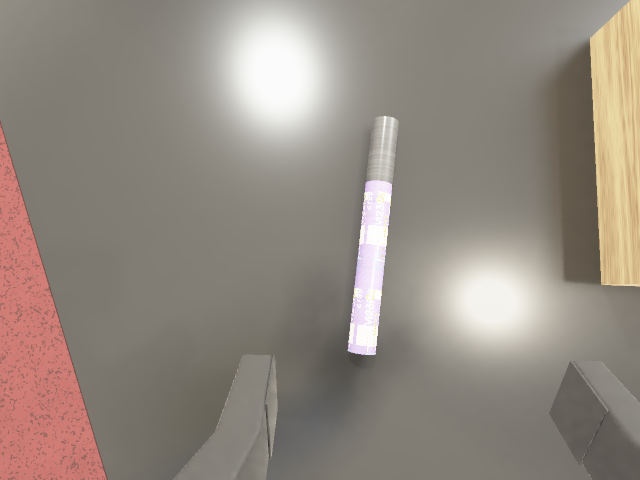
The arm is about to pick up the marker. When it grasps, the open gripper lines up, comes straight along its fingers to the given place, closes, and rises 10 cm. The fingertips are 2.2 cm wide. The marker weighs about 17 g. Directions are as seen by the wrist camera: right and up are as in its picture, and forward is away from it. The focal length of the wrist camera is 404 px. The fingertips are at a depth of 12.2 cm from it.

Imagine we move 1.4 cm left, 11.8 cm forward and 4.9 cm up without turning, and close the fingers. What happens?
It's held firmly, and lifts cleanly.

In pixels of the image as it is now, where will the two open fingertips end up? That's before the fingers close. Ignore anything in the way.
(273, 229) and (417, 232)

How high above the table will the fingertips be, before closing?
1.1 cm

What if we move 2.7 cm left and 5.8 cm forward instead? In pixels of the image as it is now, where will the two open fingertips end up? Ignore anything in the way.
(230, 336) and (421, 340)

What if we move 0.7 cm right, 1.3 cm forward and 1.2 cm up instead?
(302, 332) and (556, 337)
